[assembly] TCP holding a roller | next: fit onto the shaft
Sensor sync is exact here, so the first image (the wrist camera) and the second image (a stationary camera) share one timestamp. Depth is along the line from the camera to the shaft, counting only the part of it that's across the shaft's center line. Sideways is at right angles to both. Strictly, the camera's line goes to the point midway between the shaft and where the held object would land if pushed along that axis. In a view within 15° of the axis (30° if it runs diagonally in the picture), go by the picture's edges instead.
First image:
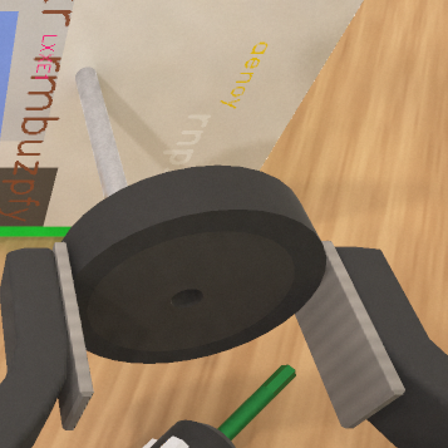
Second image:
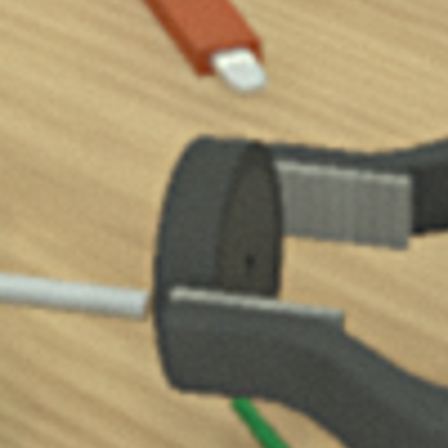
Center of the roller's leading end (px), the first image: (171, 252)
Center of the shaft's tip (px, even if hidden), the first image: (131, 250)
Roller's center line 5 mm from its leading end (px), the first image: (179, 275)
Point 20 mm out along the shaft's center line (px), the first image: (155, 344)
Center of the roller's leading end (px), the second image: (188, 264)
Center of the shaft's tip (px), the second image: (147, 307)
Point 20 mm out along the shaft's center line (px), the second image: (273, 322)
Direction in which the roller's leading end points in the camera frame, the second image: [-0.96, -0.10, 0.26]
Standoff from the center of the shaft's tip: 5.6 mm
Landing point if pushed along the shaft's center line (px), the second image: (154, 260)
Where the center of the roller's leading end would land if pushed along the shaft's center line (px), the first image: (163, 227)
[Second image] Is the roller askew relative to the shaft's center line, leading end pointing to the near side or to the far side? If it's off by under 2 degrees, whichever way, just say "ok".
ok
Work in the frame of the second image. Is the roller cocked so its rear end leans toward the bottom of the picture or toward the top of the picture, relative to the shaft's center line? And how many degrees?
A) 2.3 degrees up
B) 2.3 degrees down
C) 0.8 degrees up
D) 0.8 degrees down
A
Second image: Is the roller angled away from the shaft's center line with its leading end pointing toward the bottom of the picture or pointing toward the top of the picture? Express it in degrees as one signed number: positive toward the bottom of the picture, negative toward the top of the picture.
2.3
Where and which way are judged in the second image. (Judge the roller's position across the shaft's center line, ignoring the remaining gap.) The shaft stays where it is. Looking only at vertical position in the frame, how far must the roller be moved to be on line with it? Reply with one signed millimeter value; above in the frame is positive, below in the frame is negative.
-7.3 mm
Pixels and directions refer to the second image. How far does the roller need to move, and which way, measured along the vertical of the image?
7.3 mm toward the bottom
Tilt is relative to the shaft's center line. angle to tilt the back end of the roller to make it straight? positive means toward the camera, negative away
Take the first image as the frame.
-2.5°
